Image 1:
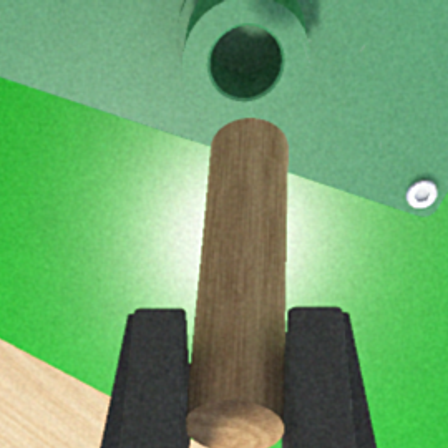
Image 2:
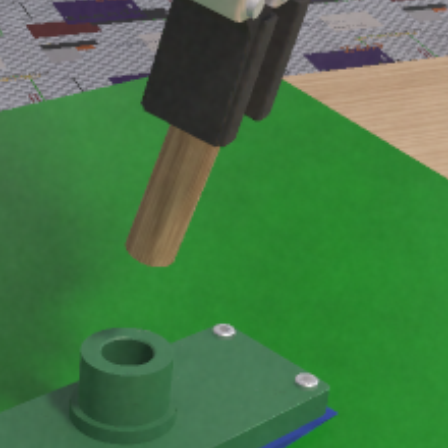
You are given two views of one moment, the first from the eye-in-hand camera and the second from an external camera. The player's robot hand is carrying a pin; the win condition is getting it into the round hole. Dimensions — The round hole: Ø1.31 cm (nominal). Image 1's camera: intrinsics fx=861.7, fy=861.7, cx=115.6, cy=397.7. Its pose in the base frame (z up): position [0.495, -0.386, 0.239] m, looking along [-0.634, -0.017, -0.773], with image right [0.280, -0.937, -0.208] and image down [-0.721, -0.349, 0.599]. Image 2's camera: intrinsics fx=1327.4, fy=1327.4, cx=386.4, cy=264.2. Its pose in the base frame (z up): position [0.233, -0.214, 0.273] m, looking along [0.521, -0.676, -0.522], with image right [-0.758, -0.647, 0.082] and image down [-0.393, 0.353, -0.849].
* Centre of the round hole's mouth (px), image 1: x=245, y=63
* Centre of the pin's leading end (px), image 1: x=249, y=150
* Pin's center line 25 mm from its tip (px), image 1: x=242, y=266
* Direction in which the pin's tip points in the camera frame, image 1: [0.12, -0.82, 0.56]
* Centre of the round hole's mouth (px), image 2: x=127, y=350
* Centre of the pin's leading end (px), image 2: x=150, y=250
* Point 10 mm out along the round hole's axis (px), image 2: x=130, y=316
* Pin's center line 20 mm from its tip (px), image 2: x=176, y=185
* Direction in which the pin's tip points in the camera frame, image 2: [-0.39, 0.75, 0.53]
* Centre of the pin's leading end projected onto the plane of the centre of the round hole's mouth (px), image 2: x=142, y=354
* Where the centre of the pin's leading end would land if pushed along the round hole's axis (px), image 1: x=247, y=84

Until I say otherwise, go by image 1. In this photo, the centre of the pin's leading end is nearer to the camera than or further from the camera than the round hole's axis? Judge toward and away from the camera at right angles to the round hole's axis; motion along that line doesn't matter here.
Further

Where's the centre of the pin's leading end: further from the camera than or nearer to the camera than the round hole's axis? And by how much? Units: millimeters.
3.9 mm further

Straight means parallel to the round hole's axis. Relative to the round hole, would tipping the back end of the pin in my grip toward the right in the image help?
Yes

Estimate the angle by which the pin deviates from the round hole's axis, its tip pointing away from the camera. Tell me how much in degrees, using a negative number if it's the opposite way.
-16

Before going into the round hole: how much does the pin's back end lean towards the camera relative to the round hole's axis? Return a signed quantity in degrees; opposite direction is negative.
-16
